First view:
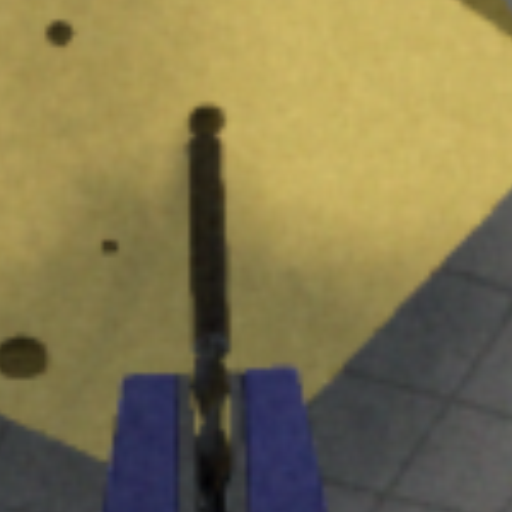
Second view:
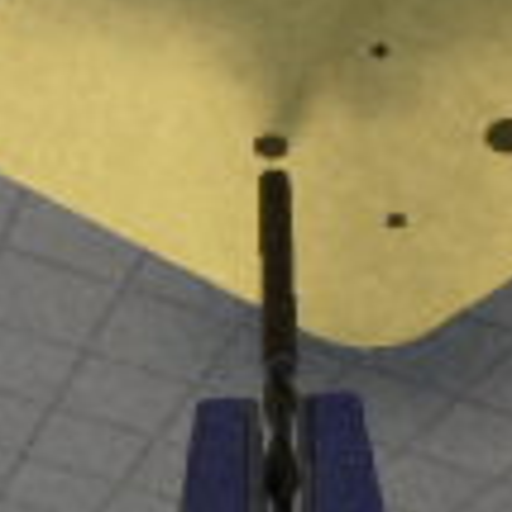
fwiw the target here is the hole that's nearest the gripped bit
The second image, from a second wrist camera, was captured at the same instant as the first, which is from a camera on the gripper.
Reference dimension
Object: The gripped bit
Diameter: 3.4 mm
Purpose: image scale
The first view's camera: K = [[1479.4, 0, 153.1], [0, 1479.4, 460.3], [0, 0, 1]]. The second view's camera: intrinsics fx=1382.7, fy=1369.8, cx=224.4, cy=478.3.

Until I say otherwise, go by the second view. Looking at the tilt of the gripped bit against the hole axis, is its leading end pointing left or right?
left
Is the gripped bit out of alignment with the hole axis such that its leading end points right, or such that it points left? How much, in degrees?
5° left
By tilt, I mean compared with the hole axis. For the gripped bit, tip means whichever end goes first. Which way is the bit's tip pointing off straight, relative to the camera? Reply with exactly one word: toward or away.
away
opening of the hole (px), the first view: (206, 121)
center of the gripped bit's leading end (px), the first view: (205, 143)
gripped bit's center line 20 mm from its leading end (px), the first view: (209, 288)
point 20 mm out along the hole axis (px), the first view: (233, 234)
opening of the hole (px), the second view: (271, 147)
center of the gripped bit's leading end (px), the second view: (274, 178)
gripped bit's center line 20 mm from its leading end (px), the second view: (278, 312)
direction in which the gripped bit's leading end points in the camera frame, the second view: [0.00, -0.78, 0.63]
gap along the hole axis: 4 mm
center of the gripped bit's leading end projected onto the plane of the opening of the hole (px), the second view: (277, 148)
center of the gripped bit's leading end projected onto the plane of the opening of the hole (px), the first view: (200, 121)
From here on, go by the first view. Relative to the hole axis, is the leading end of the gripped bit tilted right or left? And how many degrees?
7° right
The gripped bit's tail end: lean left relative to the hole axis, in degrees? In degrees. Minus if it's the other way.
7
